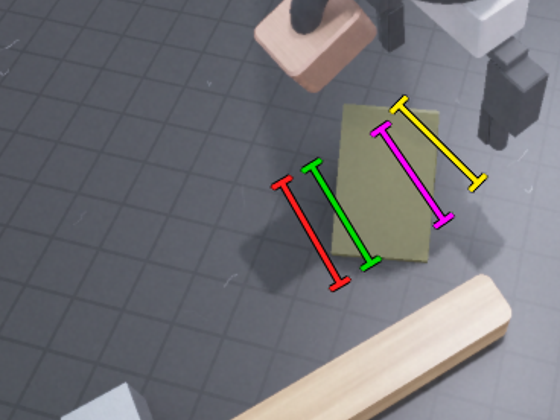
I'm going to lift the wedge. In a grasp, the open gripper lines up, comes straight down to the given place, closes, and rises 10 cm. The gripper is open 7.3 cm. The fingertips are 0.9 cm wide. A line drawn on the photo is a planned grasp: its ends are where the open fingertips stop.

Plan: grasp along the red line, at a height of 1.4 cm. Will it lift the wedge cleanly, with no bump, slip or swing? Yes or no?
No
